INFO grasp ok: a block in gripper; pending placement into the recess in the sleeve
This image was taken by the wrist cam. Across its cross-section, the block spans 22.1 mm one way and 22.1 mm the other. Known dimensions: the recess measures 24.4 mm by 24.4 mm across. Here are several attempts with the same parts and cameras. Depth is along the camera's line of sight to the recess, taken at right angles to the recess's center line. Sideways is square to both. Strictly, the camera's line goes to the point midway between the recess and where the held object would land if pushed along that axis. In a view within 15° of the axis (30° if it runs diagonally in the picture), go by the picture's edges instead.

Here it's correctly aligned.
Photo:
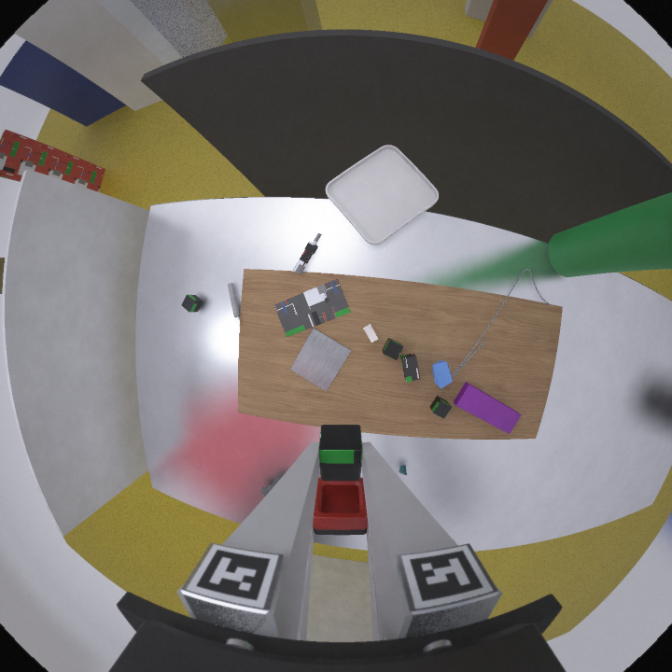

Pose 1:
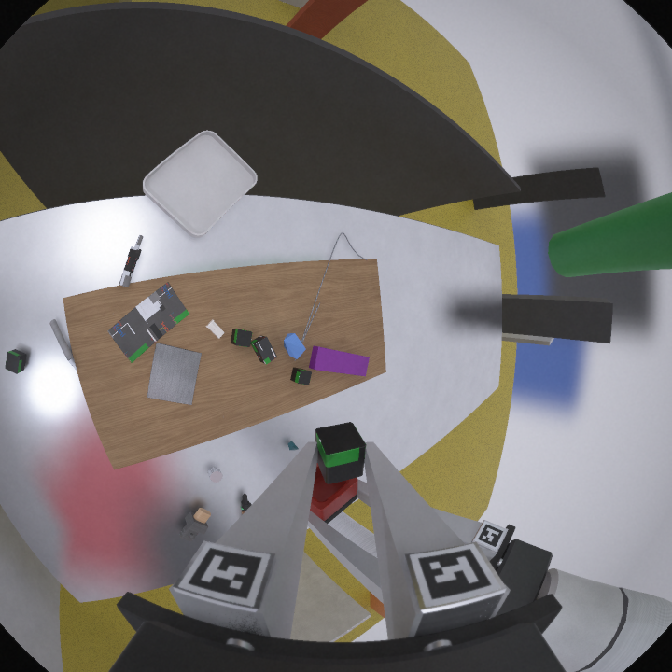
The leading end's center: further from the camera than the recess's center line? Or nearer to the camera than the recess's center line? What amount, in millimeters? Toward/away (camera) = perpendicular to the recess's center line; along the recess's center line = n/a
Nearer, 8 mm

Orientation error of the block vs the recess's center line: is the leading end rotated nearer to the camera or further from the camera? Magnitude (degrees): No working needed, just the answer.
Nearer, 2°

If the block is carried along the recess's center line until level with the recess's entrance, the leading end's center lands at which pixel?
(340, 488)

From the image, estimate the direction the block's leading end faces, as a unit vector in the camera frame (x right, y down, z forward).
[-0.01, 0.94, 0.35]

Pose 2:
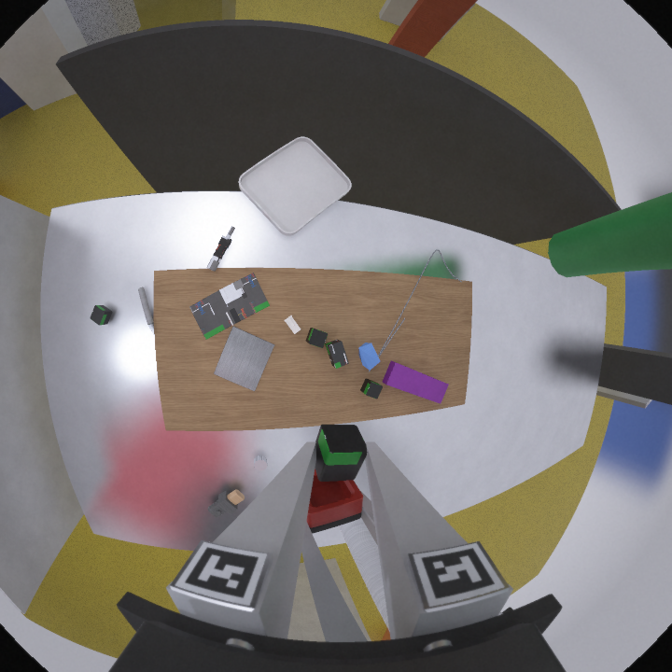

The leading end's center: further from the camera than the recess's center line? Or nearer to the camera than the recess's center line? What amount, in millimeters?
Further, 4 mm

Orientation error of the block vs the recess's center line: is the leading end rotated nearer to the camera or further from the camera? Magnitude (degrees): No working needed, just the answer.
Further, 3°

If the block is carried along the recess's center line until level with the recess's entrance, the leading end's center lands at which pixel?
(333, 481)

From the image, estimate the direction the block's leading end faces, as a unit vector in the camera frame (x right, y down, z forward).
[-0.26, 0.90, 0.35]

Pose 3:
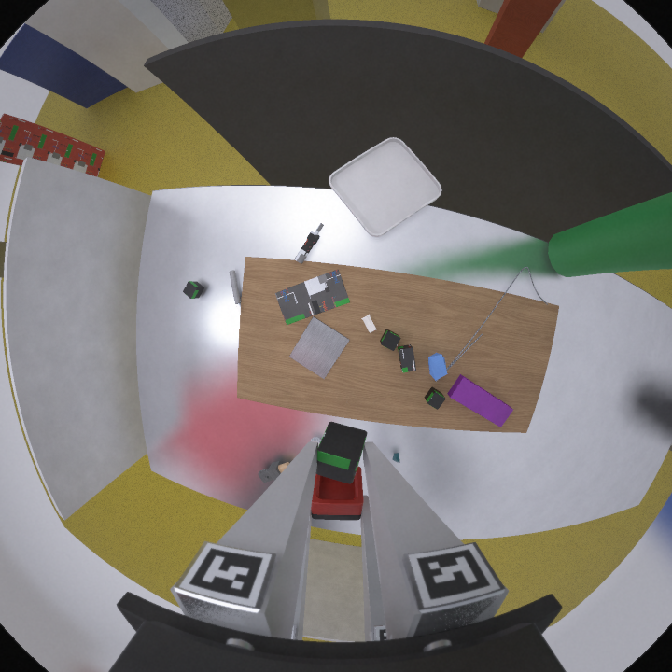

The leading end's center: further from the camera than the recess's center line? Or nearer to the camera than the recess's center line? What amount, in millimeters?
Nearer, 10 mm

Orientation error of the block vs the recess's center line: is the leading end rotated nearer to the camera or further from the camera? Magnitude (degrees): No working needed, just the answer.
Further, 9°

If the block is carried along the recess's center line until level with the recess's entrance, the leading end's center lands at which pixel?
(337, 494)

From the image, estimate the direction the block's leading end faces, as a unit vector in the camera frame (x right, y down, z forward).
[-0.10, 0.85, 0.51]

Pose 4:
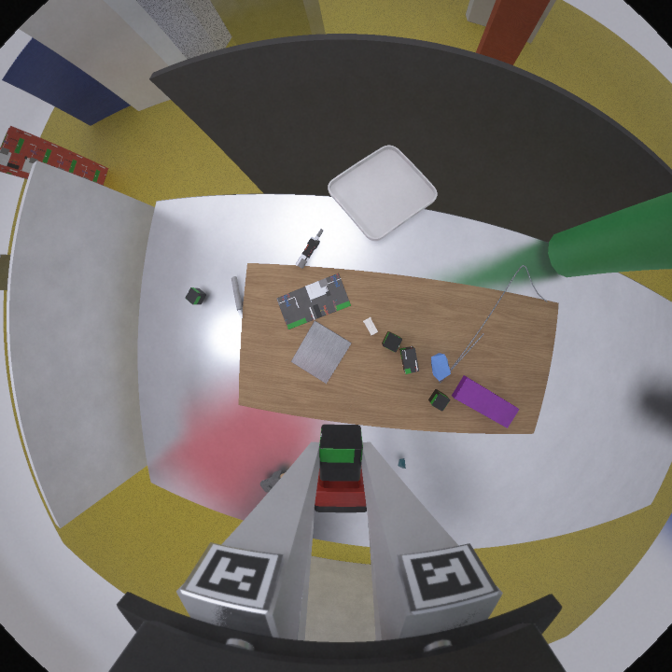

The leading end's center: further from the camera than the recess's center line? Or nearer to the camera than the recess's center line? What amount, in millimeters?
Nearer, 12 mm

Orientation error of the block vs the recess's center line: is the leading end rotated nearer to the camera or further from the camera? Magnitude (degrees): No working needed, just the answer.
Nearer, 1°

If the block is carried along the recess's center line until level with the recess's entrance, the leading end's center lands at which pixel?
(339, 486)

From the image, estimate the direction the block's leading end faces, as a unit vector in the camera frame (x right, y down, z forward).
[-0.02, 0.96, 0.29]

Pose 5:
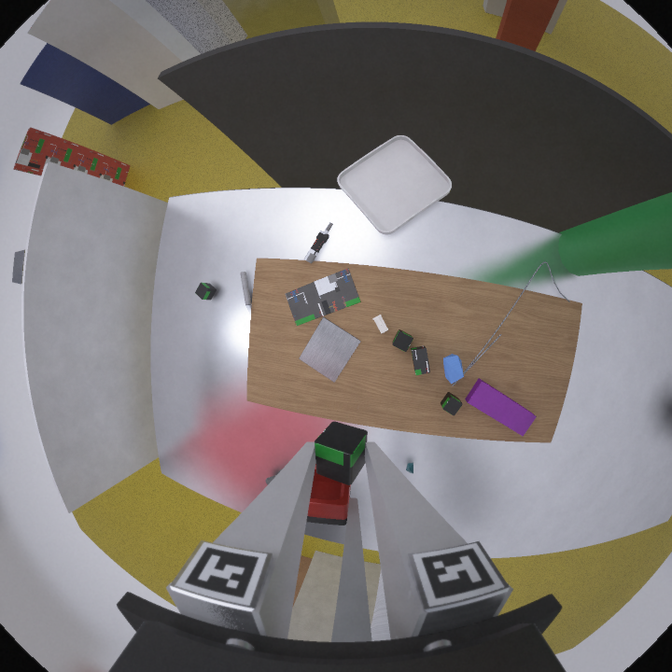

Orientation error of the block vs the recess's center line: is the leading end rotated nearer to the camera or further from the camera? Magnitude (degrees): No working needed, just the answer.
0°

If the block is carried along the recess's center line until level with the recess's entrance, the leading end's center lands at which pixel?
(341, 481)

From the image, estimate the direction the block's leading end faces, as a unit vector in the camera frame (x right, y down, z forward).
[0.01, 0.95, 0.32]

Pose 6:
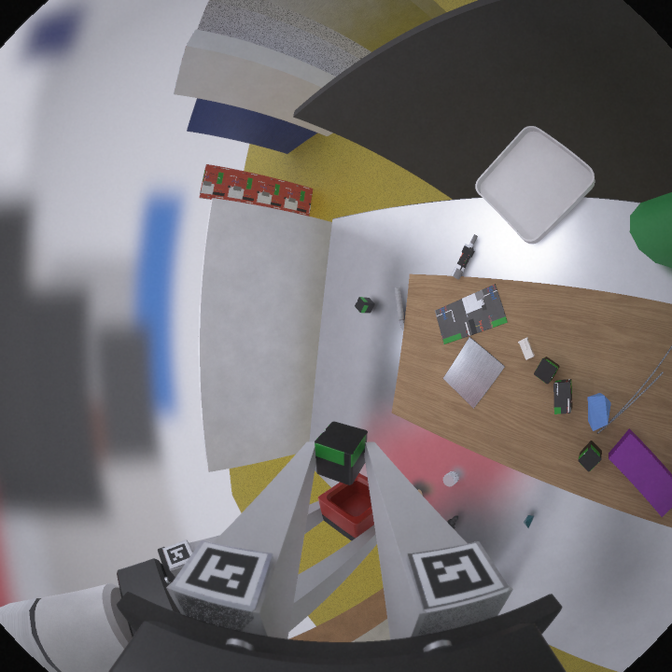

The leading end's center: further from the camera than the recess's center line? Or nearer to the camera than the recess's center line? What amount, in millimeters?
Further, 4 mm

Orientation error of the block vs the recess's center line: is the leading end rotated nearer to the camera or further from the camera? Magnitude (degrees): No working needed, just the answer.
Further, 7°

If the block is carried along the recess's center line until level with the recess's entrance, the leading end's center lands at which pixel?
(345, 492)

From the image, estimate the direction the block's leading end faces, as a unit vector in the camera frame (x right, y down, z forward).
[0.01, 0.95, 0.32]

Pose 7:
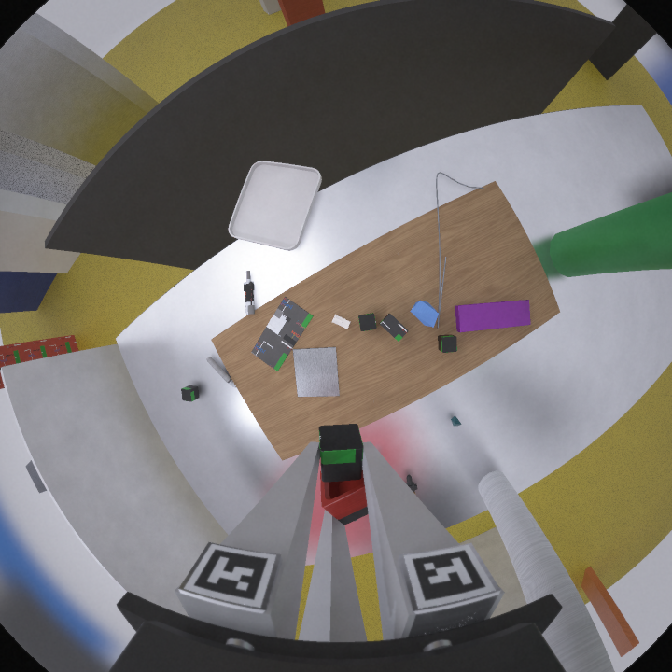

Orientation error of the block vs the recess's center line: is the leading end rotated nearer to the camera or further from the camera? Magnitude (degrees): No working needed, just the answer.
Further, 20°

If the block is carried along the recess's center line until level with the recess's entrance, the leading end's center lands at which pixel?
(346, 474)

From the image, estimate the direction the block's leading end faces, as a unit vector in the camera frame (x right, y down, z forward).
[0.01, 0.95, 0.32]
